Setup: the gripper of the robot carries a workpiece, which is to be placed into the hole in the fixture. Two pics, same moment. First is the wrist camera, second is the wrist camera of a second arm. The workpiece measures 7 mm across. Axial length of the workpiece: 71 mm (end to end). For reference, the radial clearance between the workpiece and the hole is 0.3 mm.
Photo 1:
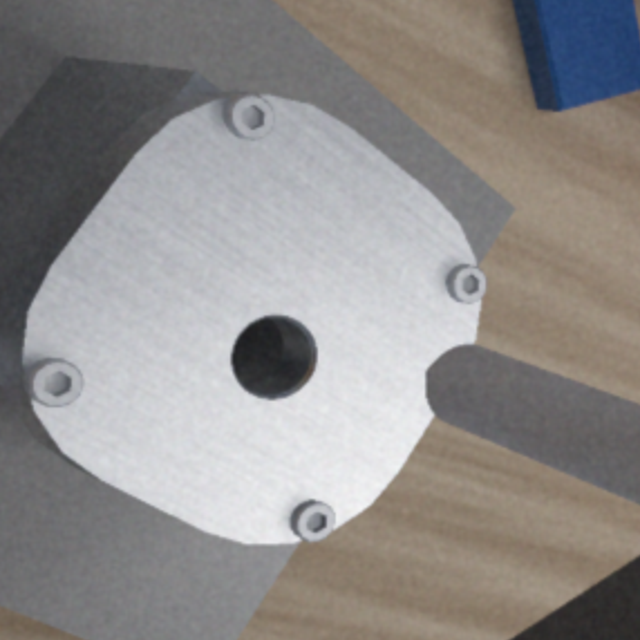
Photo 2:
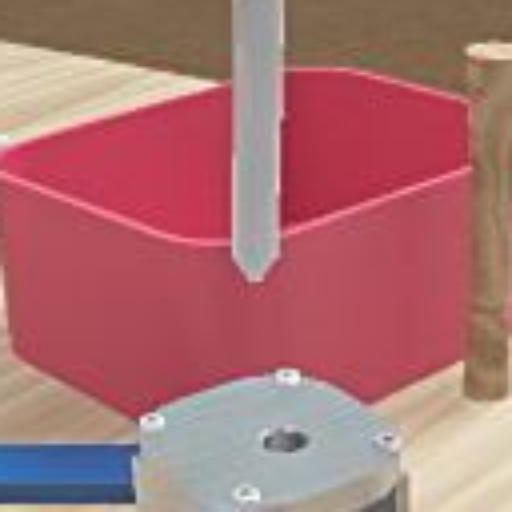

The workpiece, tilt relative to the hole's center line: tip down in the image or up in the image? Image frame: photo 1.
up

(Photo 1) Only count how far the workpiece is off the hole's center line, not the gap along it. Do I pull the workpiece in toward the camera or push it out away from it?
Push it out away from the camera, 2.7 mm.

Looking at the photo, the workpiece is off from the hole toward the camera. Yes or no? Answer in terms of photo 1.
Yes

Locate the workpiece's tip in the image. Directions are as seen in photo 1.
[435, 373]

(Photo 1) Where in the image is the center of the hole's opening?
[275, 357]

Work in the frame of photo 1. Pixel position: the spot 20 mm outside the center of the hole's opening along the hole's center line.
[390, 393]

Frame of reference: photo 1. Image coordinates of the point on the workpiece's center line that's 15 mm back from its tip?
[542, 415]

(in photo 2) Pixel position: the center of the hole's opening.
[283, 439]

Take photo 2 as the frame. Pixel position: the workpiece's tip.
[254, 279]

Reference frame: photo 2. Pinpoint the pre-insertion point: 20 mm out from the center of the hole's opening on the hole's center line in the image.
[280, 332]

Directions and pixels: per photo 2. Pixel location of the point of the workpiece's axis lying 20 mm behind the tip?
[256, 160]

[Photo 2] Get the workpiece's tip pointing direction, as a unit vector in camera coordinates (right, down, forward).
[-0.03, 0.79, 0.62]

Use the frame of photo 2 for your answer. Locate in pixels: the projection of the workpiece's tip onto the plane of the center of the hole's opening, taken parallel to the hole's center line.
[260, 440]

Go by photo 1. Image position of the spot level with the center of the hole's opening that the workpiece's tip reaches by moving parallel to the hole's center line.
[258, 321]

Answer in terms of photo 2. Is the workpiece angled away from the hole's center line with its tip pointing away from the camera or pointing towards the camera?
away

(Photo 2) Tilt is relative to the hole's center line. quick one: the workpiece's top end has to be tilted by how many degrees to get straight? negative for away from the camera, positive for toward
-2°
